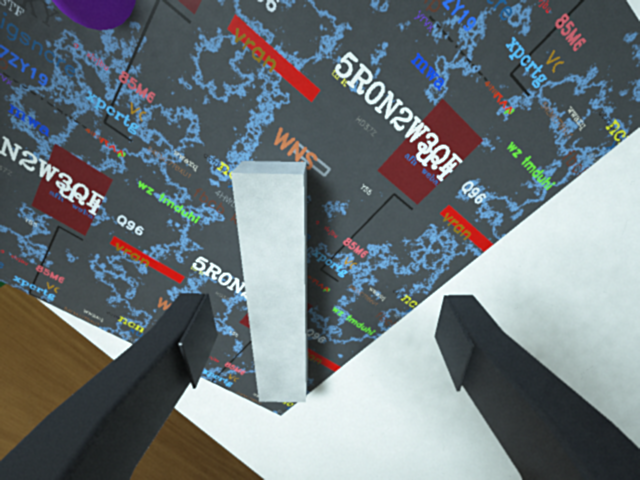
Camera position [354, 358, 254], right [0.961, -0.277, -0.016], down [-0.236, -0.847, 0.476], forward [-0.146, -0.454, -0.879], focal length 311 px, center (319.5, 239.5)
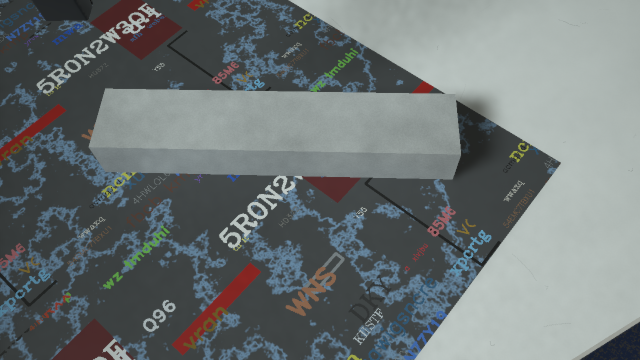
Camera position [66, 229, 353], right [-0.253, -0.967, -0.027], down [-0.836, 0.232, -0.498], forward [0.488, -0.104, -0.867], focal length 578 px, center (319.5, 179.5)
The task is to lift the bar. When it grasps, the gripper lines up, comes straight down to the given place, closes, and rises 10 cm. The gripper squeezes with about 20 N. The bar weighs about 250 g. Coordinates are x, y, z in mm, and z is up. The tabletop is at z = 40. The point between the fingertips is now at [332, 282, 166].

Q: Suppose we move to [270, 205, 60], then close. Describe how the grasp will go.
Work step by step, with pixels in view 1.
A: Open fingertips: [226, 310] and [328, 311]
Their height above the table: 20 mm
Way in: clear.
The fingers overlap it by 9 mm from their tips.
Width at the pads: 43 mm
Once gripped, the pads press on it head-on.
Weight: about 250 g
Center of mass: [279, 300], 7 mm horizontally from the middle of where it's gripped
The pads can hold that.
Answer: It's held firmly, and lifts cleanly.

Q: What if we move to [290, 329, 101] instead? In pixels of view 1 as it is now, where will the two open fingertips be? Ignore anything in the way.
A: [138, 174] and [302, 174]

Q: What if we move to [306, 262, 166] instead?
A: [175, 363] and [376, 365]

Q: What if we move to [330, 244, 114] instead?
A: [266, 303] and [412, 303]

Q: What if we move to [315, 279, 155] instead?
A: [185, 309] and [386, 310]
